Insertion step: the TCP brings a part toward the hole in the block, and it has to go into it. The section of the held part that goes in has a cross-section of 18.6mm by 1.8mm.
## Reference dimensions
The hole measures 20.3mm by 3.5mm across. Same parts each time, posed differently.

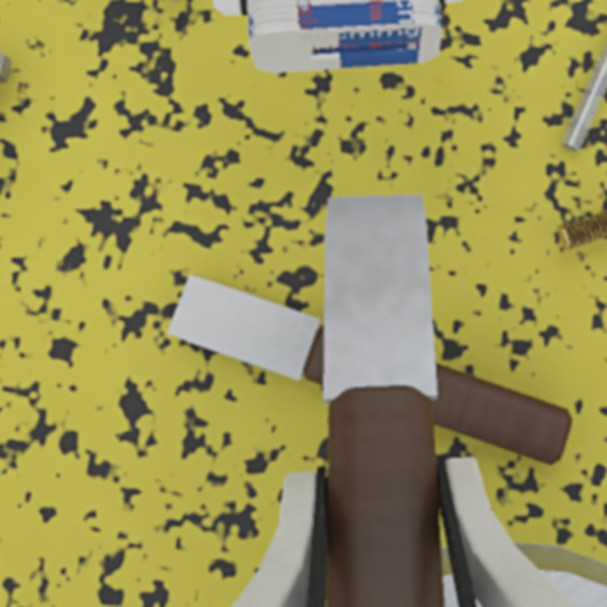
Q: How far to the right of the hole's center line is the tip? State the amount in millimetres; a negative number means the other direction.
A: 0
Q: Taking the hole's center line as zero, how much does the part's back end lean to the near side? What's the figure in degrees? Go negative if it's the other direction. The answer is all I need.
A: 20
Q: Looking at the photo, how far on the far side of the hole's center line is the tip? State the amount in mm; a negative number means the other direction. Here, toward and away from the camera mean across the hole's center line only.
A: 6
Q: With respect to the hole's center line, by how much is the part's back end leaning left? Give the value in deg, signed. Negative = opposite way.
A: 2

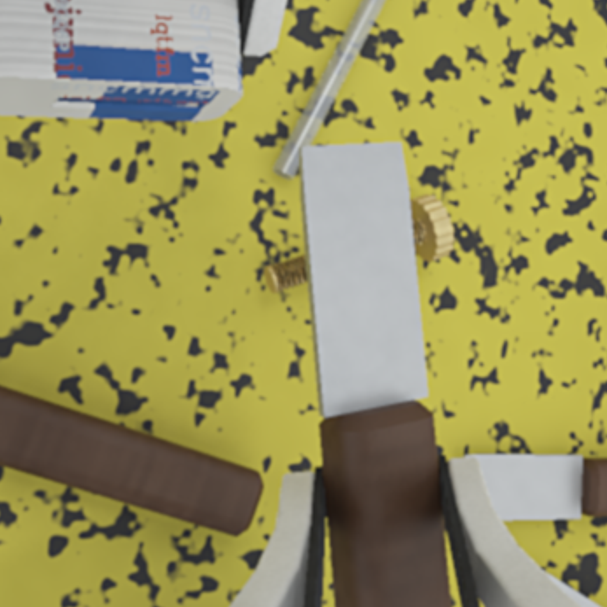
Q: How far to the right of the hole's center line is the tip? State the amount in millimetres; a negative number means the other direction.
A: 32
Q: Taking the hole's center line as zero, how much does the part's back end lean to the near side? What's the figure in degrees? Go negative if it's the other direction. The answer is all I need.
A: -8
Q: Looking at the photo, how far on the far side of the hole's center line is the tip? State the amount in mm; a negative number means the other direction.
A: 11
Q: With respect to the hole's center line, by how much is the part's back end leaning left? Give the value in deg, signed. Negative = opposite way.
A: -1
